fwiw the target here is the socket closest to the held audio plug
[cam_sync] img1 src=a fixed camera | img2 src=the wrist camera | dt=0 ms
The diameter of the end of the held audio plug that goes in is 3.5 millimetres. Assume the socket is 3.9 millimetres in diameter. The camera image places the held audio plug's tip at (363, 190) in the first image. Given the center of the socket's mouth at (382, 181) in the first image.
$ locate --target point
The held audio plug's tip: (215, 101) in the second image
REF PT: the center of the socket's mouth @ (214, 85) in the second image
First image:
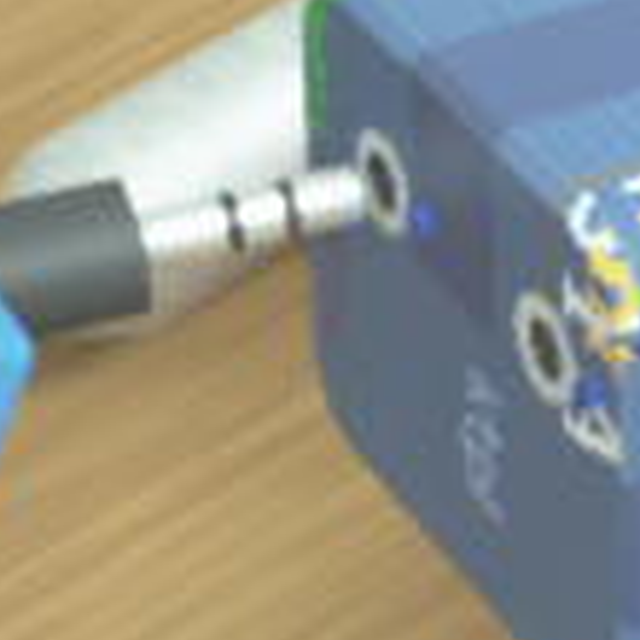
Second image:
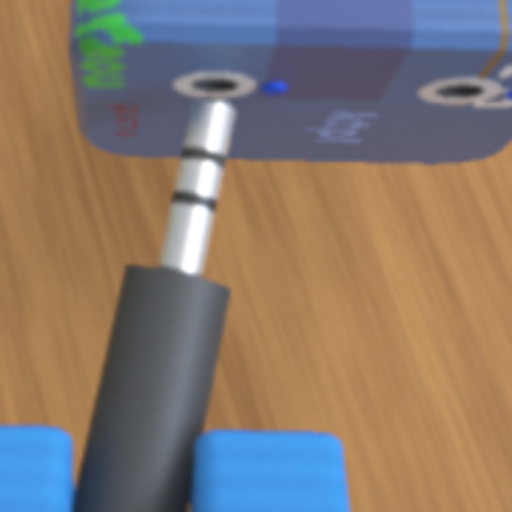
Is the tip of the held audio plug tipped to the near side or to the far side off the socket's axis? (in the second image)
near side
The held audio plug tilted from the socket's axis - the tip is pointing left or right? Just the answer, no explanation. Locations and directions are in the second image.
right
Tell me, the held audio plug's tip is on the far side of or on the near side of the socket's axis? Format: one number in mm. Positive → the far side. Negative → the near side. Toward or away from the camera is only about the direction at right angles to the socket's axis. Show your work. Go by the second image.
The second image: tip at (215, 101), socket at (214, 85)
The first image: tip at (363, 190), socket at (382, 181)
Let g be the gap along the axis, d the offset away from the second image's camera, and s the offset to the right in the second image
s ≈ 0.1 mm
In the second image it looks 1.3 mm out along the axis: 0.95 g + 0.31 d = 1.3
In the first image it looks 0.2 mm across the axis (down is positive): 0.85 d + 0.53 s = 0.2
Solving: g = 1.3 mm, d = 0.2 mm
So: 0.2
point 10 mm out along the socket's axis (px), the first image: (230, 227)
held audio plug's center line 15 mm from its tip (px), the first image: (117, 247)
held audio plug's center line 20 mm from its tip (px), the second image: (160, 359)
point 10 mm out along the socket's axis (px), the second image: (214, 209)
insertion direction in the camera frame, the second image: [0.02, -0.91, 0.41]
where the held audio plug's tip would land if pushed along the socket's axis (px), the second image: (215, 85)
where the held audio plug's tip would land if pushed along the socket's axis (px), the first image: (382, 185)
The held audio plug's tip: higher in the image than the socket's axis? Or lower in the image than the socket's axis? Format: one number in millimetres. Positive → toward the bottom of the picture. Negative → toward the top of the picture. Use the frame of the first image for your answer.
0.2
